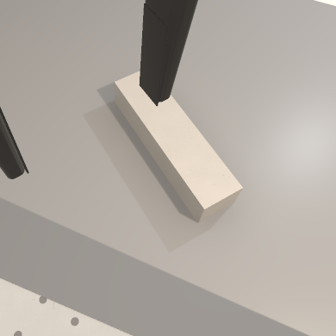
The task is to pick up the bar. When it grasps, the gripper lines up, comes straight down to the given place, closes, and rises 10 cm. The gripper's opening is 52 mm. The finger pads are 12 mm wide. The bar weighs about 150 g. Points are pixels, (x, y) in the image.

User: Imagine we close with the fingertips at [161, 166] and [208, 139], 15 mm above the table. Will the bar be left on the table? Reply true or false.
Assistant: false
